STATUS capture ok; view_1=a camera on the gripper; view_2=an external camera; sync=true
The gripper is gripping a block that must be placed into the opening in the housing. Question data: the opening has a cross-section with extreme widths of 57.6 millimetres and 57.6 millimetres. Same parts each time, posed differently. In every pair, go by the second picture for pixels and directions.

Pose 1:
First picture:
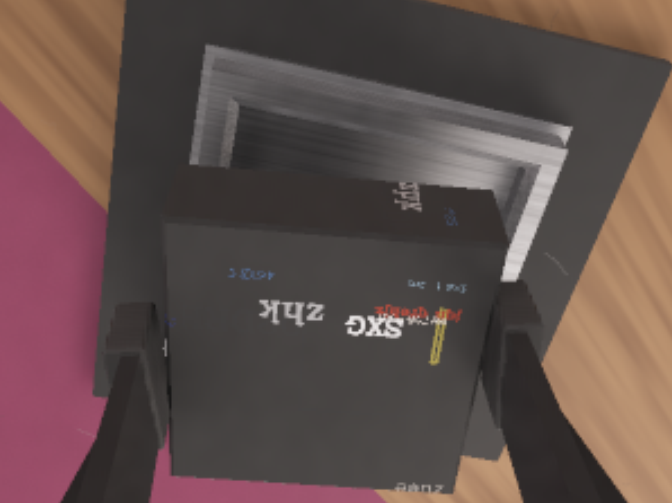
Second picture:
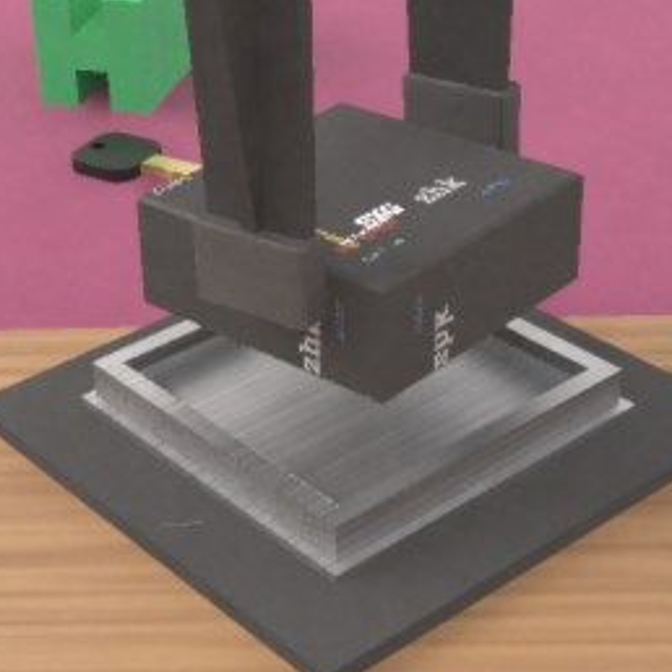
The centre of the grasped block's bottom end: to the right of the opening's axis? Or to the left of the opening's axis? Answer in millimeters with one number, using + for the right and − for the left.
2.0
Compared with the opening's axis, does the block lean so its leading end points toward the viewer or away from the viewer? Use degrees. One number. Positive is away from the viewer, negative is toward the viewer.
-2
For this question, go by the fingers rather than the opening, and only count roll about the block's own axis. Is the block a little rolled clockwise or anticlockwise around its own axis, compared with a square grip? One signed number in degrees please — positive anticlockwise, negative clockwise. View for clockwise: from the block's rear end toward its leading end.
-7
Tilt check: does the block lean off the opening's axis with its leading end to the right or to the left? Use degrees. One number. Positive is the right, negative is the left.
-1
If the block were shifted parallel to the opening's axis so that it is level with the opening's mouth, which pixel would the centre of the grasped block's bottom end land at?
(362, 349)

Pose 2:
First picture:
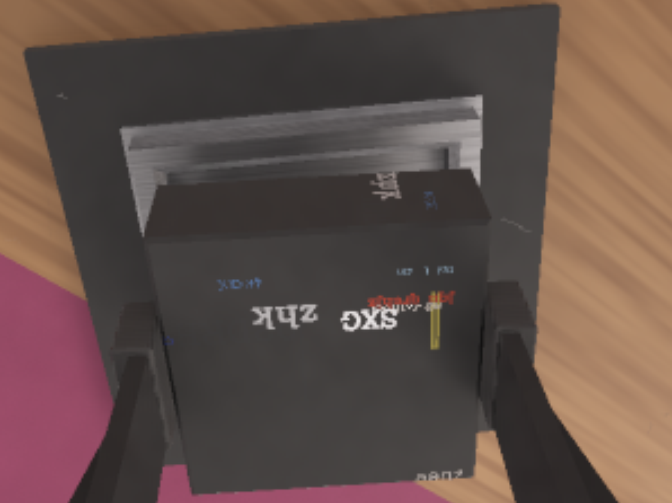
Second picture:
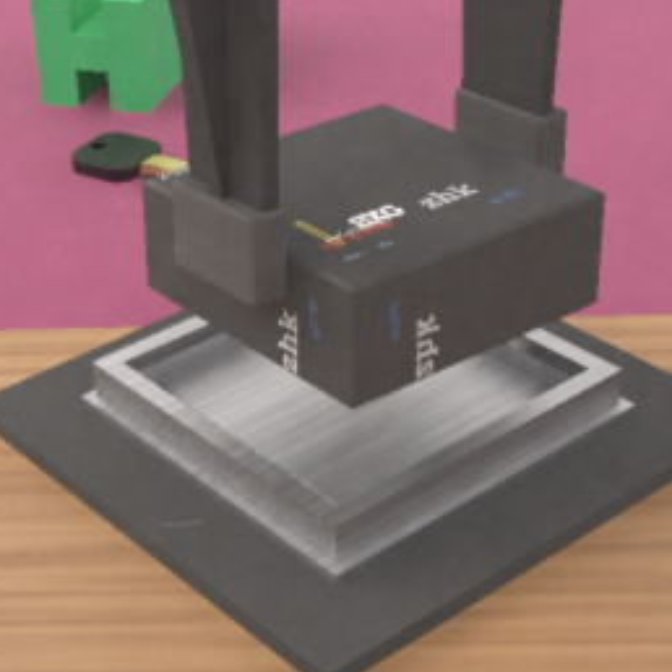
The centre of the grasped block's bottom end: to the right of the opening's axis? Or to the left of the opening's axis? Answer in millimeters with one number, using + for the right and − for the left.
3.3
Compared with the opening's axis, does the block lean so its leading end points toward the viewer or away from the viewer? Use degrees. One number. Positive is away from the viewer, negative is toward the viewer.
-3
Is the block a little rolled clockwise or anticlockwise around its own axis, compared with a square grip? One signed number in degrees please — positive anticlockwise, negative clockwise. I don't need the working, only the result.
0
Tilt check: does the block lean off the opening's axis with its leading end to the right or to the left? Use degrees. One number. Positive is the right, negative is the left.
-1
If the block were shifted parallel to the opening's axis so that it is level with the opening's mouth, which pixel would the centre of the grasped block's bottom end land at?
(370, 375)

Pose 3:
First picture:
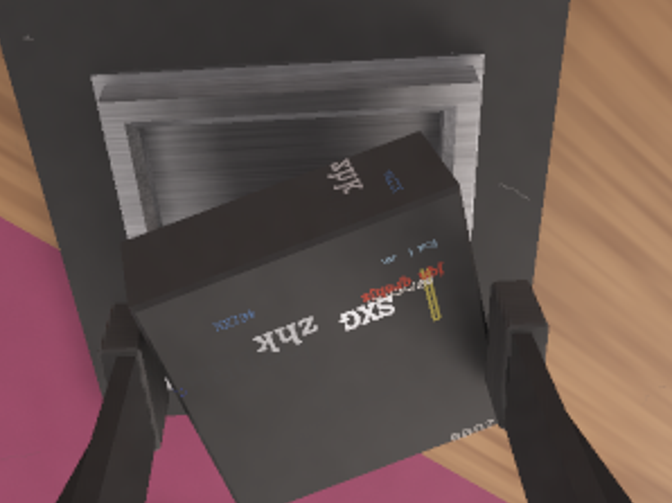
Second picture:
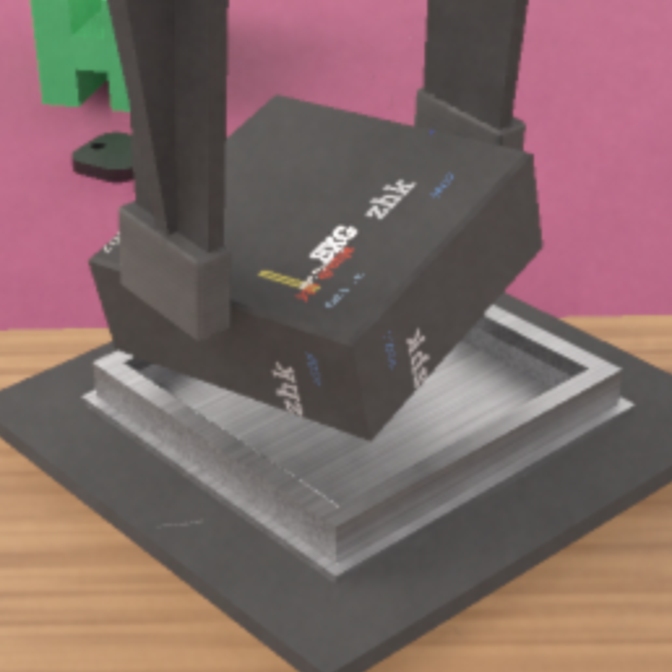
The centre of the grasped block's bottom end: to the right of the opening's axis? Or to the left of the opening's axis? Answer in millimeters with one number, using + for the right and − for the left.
-3.8
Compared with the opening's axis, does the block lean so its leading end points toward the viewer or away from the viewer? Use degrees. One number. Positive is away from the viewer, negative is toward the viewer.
8
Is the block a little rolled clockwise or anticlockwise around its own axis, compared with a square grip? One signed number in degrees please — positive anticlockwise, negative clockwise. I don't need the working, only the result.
13
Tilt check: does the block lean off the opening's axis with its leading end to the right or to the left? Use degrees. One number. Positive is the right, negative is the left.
8
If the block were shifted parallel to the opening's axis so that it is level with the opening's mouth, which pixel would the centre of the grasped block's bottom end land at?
(331, 361)

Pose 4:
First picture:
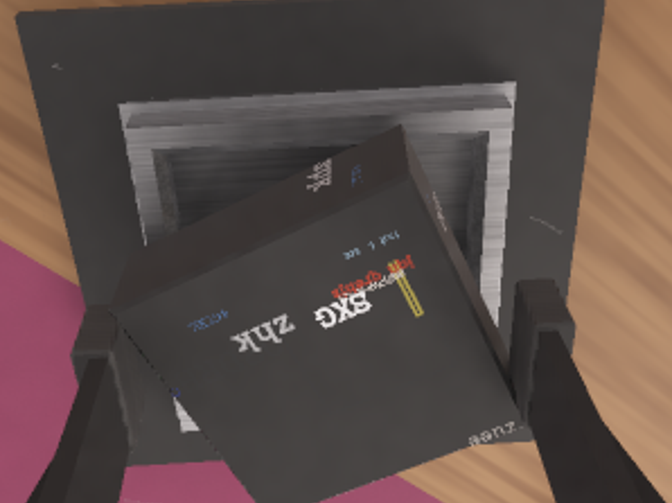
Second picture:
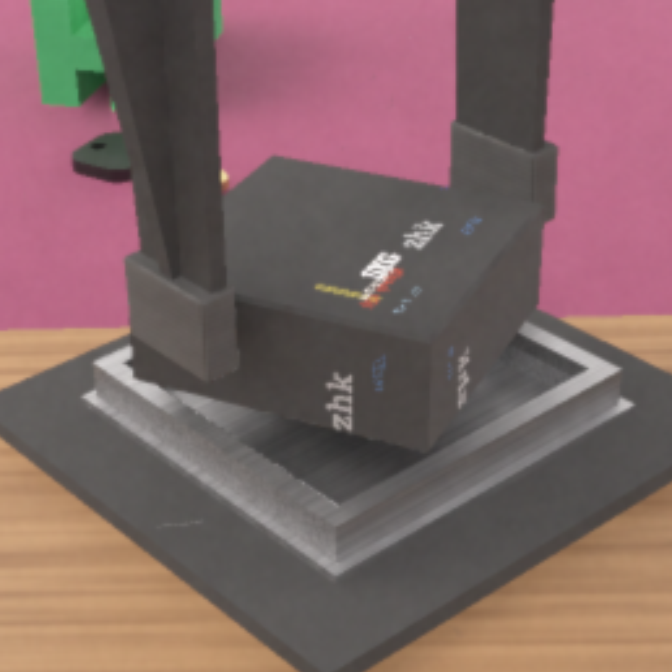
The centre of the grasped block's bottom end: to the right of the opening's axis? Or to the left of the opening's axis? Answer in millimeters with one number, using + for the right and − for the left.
-1.7
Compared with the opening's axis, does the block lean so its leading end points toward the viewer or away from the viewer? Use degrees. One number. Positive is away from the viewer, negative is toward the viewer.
-2
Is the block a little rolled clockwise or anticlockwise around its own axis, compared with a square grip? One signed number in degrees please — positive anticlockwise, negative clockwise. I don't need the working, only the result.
24
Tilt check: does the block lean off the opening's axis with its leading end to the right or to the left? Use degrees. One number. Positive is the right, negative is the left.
-2
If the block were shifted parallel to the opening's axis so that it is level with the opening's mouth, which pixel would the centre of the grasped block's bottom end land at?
(342, 359)
